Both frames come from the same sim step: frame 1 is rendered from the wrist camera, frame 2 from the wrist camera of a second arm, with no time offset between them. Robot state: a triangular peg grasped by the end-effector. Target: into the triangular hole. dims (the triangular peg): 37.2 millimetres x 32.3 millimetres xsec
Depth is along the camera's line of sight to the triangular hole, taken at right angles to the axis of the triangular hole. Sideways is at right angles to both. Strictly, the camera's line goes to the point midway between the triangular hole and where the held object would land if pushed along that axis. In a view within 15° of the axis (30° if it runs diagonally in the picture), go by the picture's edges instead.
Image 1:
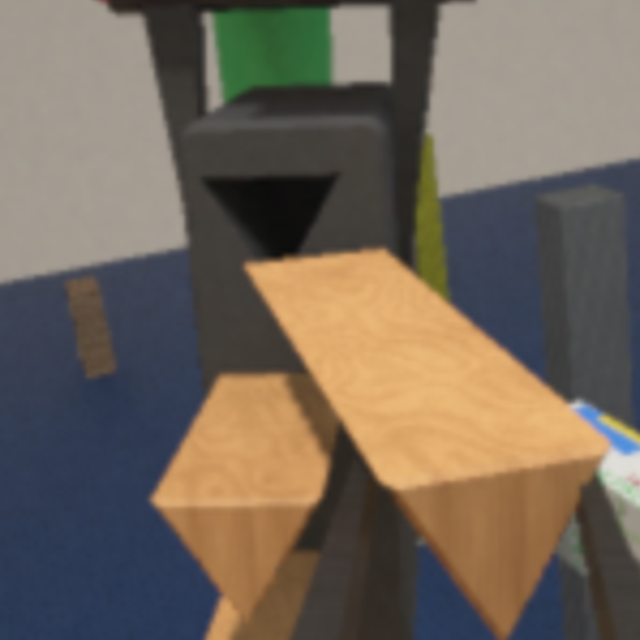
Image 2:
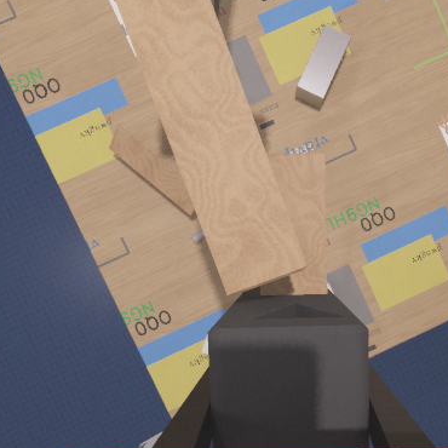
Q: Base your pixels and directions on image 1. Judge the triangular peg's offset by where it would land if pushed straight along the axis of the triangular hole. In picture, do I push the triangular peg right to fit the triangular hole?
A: No
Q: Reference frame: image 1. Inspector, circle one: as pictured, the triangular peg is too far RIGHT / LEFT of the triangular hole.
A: Right
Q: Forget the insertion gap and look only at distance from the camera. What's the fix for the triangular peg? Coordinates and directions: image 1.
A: Move it toward the camera.
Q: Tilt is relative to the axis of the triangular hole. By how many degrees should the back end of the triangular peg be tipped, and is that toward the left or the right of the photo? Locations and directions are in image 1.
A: 16°, toward the left.
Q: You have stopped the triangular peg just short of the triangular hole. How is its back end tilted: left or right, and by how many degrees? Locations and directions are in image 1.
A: Right, 16°
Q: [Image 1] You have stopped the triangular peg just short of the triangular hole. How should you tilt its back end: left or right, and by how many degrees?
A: Left, 16°
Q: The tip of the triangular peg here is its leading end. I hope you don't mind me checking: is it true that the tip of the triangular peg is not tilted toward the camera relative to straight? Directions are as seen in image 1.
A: Yes
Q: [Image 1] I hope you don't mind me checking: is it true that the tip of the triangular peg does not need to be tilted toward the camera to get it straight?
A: No
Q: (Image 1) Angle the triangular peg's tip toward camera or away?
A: toward
